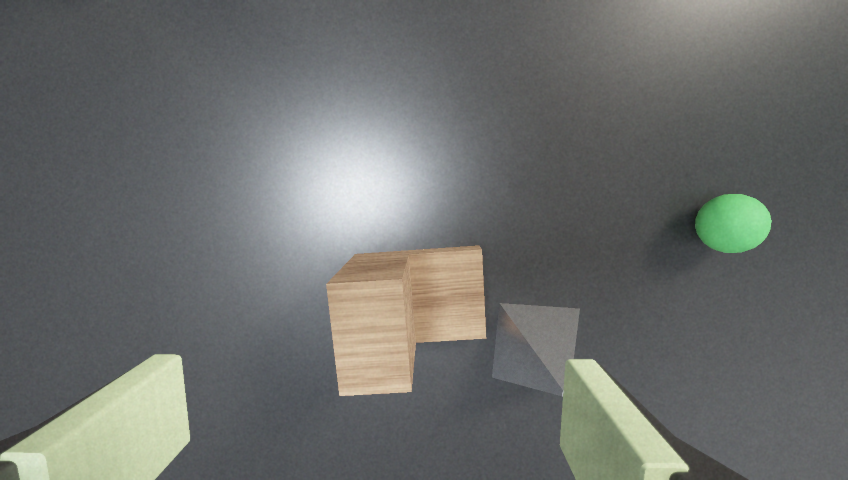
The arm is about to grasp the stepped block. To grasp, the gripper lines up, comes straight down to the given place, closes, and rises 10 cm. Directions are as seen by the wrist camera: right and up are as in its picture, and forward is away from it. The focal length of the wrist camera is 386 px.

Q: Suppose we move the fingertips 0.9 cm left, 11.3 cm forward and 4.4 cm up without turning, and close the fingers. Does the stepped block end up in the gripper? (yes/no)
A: no

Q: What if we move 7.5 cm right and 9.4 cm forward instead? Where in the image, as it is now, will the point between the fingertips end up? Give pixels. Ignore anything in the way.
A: (546, 324)

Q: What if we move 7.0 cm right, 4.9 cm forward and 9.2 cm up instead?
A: (569, 113)

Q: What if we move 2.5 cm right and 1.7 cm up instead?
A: (467, 338)

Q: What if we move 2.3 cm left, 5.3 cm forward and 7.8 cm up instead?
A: (332, 150)
